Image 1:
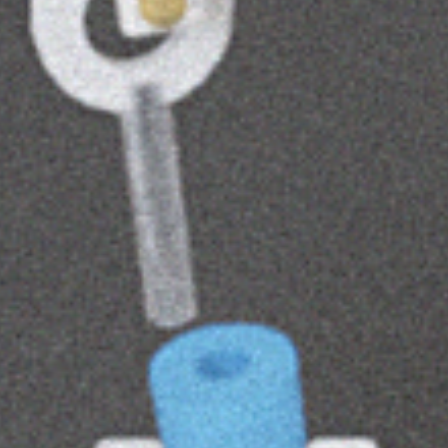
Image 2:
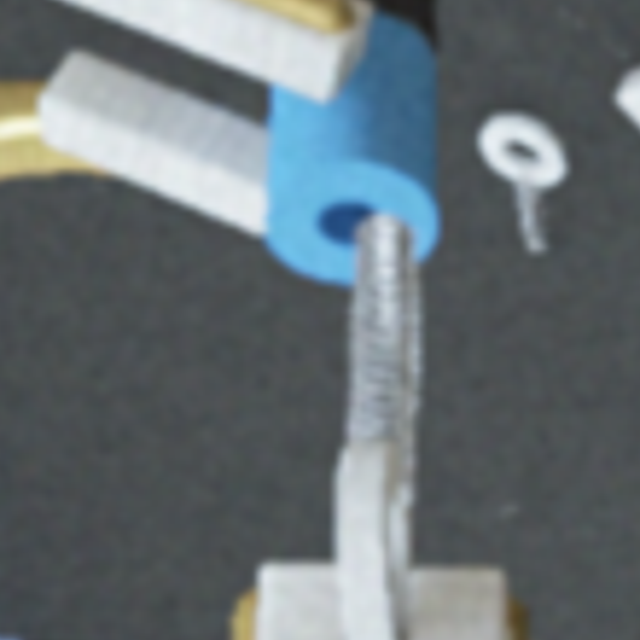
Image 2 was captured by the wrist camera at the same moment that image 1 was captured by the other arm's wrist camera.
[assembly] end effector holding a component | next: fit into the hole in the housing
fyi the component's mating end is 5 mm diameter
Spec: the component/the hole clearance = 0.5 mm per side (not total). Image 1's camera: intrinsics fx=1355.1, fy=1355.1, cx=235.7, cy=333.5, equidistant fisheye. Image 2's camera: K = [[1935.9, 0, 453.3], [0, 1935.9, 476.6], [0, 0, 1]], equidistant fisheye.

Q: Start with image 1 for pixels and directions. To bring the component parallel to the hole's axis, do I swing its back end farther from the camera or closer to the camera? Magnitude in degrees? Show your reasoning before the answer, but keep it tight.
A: Leading end at (172, 314)
20 mm back along its center line: (148, 133)
If it were straight, that would be at (142, 134)
The difference has a component of 0.3 px farther from the camera
At about 4.02 px/mm, that's 0.3 / 4.02 = 0.1 mm
Its back end leans asin(0.1 / 20) = 0° that way
Answer: 0 degrees
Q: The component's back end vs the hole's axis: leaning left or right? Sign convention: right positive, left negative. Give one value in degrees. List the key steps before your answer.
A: Leading end at (172, 314)
20 mm back along its center line: (148, 133)
If it were straight, that would be at (142, 134)
The difference has a component of 6.1 px right
At about 10.52 px/mm, that's 6.1 / 10.52 = 0.6 mm
Its back end leans asin(0.6 / 20) = 2° that way, so its leading end points left
Answer: 2
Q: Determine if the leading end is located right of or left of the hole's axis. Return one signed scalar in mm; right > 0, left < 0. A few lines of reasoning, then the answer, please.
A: Leading end at (172, 314), hole at (222, 363)
Gap along the axis ≈ 4.9 mm
Pushed straight in, it lands at (179, 354)
Its miss has a component of 41.3 px left
Scale that way ≈ 9.72 px/mm
Offset = 41.3 / 9.72 = 4.2 mm
Answer: -4.2
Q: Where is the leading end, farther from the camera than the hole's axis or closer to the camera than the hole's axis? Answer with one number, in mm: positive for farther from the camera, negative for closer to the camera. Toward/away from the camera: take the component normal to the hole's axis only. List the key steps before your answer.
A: Image 1: leading end at (172, 314), hole at (222, 363)
Image 2: leading end at (386, 233), hole at (349, 223)
Let g be the gap along the axis, d the offset away from image 1's camera, and s the offset to the right in image 1
s ≈ -4.3 mm
In image 1 it looks 5.8 mm out along the axis: 0.84 g + 0.54 d + 0.01 s = 5.8
In image 2 it looks 3.0 mm across the axis (right is positive): 1.0 d + 0.01 s = 3.0
Solving: g = 5.0 mm, d = 3.0 mm
Answer: 3.0
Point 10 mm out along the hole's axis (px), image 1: (209, 278)
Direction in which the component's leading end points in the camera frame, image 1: [0.09, 0.85, 0.52]
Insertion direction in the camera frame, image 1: [0.12, 0.84, 0.52]
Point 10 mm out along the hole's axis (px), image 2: (345, 312)
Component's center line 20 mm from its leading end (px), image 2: (381, 431)
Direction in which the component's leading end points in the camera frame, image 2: [0.00, -0.83, 0.56]
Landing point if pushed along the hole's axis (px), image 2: (387, 190)
